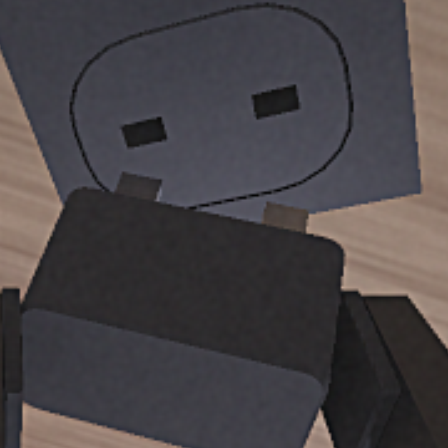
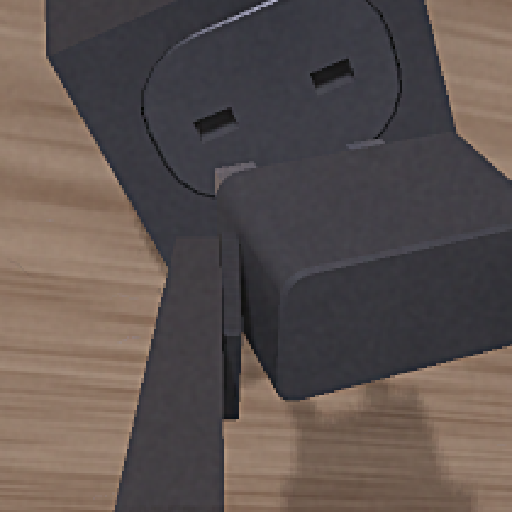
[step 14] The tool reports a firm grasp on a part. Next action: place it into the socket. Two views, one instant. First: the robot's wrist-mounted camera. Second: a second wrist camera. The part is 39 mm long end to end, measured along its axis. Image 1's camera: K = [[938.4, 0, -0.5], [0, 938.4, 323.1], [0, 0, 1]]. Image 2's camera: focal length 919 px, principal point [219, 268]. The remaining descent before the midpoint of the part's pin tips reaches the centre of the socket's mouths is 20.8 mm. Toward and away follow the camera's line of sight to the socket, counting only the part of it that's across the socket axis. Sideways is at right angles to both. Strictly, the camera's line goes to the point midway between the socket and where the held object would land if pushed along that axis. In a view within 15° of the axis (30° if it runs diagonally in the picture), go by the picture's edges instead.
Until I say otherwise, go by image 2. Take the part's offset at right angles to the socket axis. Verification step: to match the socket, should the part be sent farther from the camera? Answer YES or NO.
YES
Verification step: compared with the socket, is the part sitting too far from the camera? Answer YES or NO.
NO
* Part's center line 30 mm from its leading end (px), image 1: [172, 340]
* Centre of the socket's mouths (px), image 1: [208, 118]
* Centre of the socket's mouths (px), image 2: [274, 101]
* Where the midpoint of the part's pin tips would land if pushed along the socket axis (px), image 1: [210, 122]
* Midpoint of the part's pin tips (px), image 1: [212, 198]
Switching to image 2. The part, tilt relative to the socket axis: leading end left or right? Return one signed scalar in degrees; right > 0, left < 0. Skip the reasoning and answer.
-11
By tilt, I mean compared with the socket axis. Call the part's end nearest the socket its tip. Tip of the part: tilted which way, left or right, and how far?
11° to the left
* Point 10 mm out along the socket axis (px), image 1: [209, 152]
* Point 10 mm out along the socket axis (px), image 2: [285, 131]
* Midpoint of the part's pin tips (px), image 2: [297, 162]
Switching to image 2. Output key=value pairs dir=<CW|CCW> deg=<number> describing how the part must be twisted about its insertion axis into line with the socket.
dir=CCW deg=21
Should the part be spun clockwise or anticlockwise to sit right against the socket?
anticlockwise
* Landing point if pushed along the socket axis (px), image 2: [271, 96]
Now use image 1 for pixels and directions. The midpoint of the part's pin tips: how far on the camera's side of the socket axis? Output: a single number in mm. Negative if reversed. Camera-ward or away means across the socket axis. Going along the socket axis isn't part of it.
-1
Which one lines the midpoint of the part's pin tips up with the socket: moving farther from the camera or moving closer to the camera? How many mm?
Closer, 1 mm
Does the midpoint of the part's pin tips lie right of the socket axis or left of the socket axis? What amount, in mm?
0 mm
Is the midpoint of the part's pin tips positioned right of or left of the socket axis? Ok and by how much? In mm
0 mm
